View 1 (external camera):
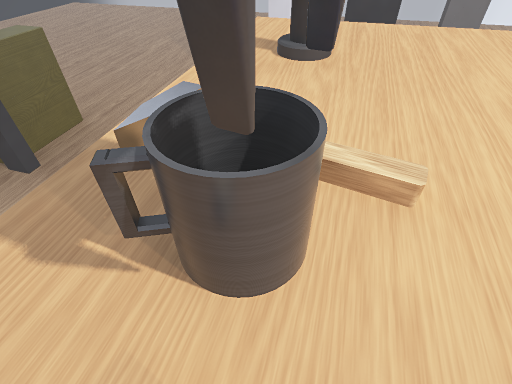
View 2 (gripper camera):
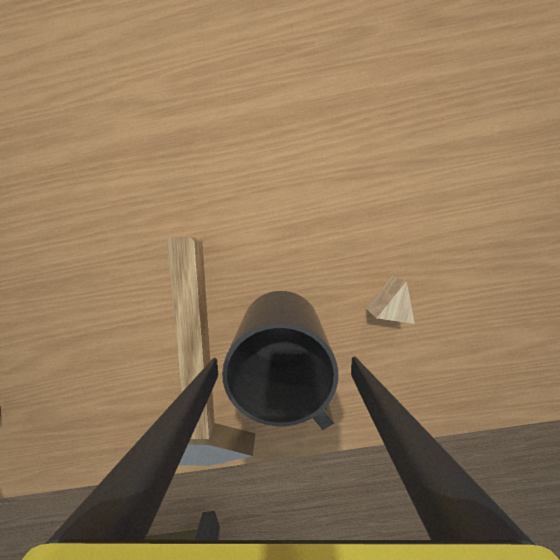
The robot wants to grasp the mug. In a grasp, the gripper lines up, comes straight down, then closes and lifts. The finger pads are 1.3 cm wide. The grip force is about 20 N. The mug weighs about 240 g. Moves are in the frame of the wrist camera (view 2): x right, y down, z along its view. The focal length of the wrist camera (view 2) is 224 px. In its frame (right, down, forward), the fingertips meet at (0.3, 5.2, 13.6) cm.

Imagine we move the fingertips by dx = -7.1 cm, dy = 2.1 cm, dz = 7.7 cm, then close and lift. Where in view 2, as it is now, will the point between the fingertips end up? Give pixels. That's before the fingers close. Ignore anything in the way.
(207, 357)

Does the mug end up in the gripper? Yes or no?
Yes

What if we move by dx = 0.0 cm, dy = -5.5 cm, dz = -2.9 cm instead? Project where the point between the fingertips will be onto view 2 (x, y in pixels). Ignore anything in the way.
(285, 274)

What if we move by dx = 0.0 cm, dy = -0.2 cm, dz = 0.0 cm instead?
(284, 363)
